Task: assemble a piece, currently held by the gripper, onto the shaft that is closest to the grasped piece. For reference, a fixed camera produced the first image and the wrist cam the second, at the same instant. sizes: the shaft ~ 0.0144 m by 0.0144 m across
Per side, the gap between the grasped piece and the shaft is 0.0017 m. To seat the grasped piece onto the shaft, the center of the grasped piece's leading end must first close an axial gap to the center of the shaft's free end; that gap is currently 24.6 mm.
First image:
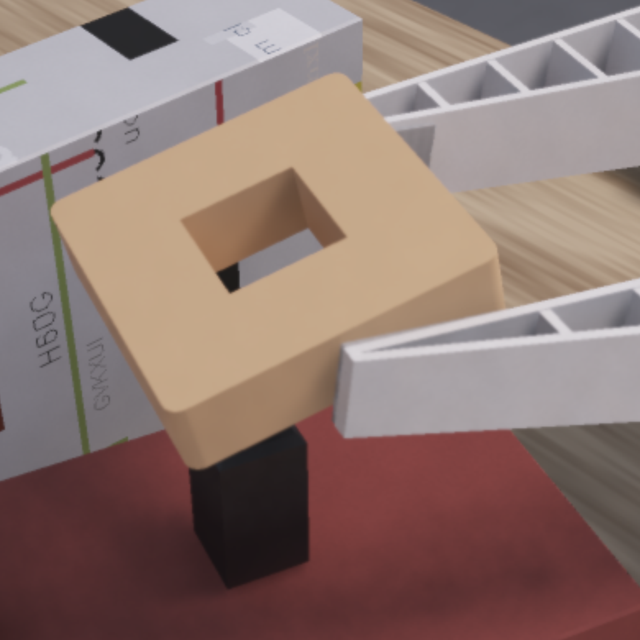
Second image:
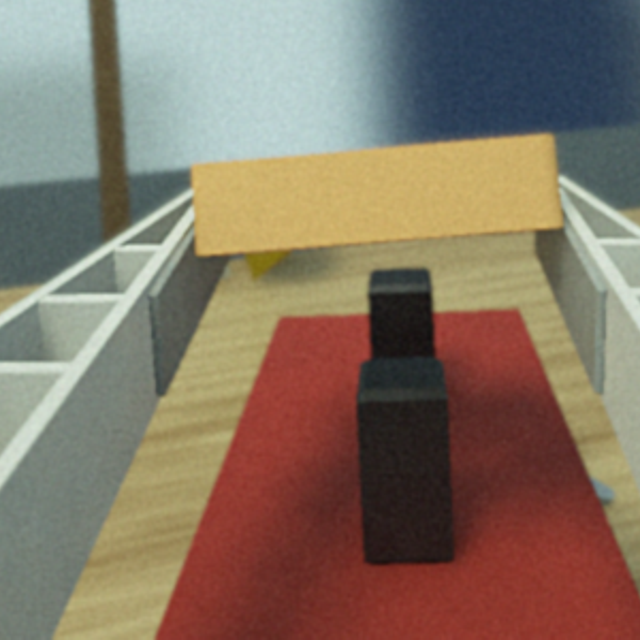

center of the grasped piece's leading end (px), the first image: (279, 289)
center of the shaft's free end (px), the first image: (244, 421)
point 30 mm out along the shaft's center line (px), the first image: (236, 262)
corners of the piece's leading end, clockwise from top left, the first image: (70, 264), (353, 130), (512, 317), (192, 476)
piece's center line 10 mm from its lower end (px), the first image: (265, 239)
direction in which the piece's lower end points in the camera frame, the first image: [0.21, 0.64, 0.74]
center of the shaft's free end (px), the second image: (401, 372)
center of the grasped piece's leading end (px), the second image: (383, 234)
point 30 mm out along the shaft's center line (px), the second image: (393, 192)
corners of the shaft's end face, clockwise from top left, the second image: (366, 359), (435, 357), (438, 387), (364, 389)
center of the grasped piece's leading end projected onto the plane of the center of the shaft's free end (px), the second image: (390, 388)
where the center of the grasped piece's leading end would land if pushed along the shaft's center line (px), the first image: (283, 417)
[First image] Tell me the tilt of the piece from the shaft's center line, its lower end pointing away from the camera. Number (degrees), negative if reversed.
7
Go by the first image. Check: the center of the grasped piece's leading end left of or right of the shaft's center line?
right
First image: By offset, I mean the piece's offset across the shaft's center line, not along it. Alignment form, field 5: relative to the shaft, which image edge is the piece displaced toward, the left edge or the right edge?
Right edge
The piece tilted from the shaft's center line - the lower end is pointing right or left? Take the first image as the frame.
right
